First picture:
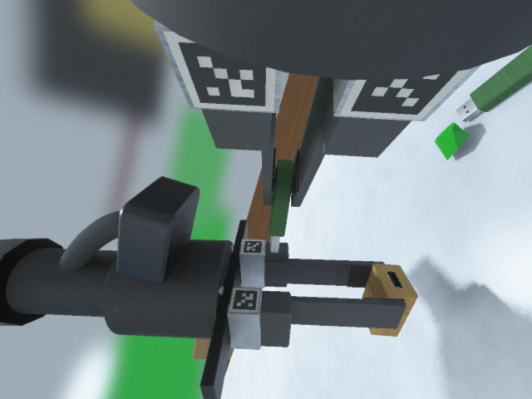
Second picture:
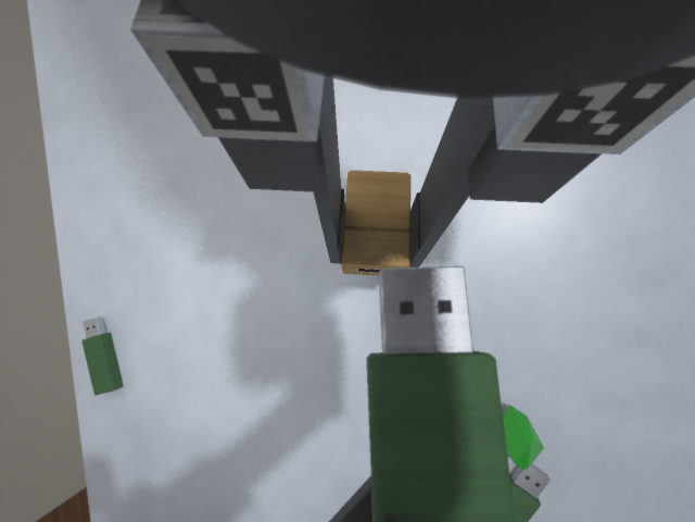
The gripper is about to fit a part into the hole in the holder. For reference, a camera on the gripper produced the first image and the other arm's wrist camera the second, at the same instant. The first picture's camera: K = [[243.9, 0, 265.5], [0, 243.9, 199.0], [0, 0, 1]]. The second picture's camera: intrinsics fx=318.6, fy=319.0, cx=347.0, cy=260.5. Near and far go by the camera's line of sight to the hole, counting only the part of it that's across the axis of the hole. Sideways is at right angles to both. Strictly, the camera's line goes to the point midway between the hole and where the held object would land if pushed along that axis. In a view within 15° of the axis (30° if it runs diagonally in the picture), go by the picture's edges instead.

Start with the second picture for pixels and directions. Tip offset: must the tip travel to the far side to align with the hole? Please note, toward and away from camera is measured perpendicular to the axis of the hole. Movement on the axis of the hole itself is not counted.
yes

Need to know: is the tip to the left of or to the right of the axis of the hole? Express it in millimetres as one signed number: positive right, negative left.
10

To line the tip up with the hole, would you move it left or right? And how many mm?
10 mm left

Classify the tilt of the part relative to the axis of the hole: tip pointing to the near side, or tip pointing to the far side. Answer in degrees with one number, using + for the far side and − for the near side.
-3

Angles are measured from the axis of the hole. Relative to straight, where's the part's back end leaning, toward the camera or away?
It's leaning away from the camera.

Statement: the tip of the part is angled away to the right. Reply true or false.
false

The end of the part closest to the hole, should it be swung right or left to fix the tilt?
It should be swung right.
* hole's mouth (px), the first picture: (394,279)
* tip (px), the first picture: (274,246)
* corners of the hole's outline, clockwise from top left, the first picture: (386,271), (394,271), (402,287), (394,287)
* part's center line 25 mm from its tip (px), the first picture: (279,208)
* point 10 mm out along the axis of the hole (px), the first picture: (399,267)
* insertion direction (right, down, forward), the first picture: [-0.04, 0.87, 0.49]
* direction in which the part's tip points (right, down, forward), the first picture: [-0.10, 0.91, 0.41]
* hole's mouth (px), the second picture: (374,270)
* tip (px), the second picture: (419,269)
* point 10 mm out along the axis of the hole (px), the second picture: (372,296)
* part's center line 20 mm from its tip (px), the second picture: (430,414)
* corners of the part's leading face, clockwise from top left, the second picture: (380,268), (465,265), (455,271), (378,273)
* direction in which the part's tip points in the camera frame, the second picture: [-0.03, -0.98, 0.21]
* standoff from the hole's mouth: 17 mm
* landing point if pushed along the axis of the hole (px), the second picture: (420,169)
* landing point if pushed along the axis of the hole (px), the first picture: (272,267)
